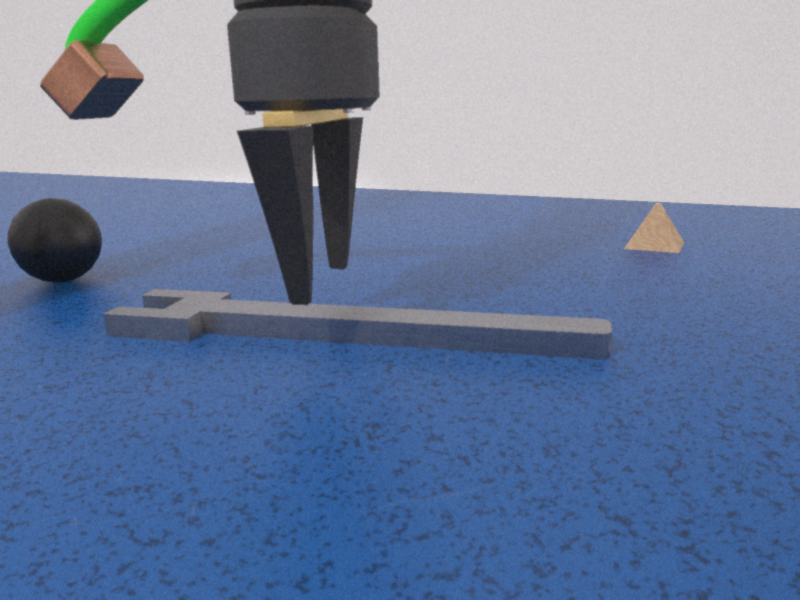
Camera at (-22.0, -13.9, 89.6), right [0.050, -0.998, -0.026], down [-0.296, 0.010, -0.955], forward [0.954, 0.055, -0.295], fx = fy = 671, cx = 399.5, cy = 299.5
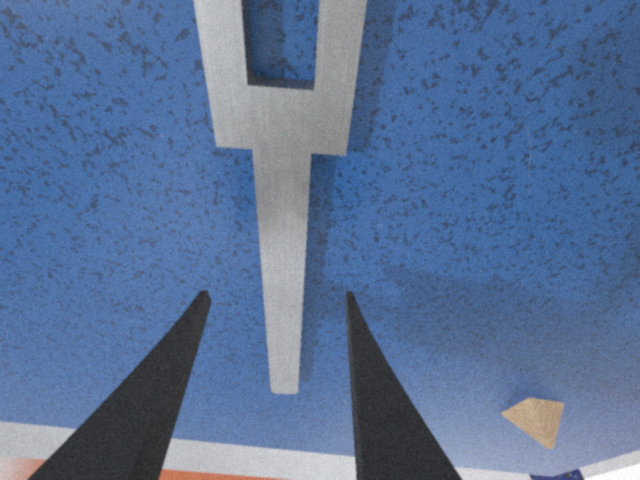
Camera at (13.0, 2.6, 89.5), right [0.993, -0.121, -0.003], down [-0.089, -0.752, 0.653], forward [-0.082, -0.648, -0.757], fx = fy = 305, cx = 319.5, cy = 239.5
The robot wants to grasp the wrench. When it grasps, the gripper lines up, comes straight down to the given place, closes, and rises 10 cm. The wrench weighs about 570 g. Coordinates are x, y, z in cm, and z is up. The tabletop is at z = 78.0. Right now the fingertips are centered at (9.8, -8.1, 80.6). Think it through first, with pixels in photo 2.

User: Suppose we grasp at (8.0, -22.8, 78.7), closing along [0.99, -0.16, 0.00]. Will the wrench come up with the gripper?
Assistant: Open fingertips: (259, 391) and (334, 392)
Their height above the table: 0.7 cm
Way in: clear.
Between the pads: nothing. They close 0.4 cm to the side of it.
Answer: No
